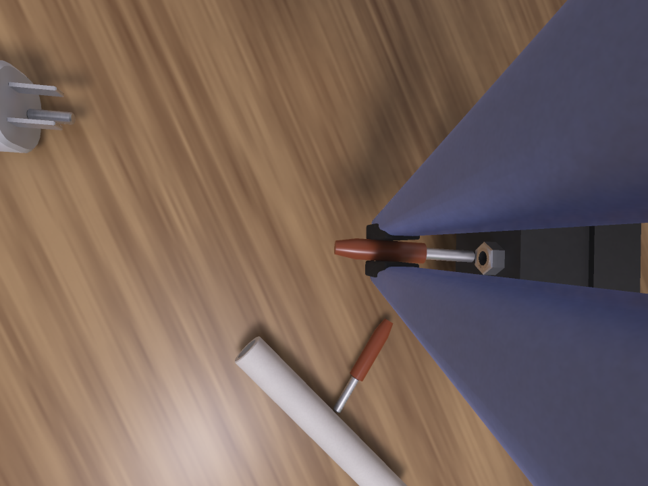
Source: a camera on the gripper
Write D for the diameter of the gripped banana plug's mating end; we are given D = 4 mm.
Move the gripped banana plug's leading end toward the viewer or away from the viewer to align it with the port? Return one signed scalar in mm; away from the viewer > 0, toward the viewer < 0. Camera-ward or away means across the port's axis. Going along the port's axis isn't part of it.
-5
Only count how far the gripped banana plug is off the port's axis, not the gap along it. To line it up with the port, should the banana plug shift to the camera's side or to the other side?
the camera's side
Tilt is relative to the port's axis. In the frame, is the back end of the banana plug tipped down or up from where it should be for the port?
up
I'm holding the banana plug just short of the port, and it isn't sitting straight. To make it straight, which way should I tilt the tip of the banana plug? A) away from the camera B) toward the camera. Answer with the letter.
A
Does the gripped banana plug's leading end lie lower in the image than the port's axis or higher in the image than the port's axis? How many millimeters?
0 mm
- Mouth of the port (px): (482, 258)
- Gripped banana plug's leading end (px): (473, 256)
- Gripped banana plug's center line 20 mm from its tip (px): (417, 252)
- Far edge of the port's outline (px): (478, 258)
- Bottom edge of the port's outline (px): (482, 265)
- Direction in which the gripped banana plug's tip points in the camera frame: [0.99, 0.07, 0.10]
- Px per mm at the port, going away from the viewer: 1.8
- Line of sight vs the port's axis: 57°
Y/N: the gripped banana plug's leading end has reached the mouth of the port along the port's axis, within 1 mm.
Yes
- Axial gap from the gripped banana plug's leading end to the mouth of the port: 0 mm
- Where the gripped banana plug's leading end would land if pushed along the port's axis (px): (473, 256)
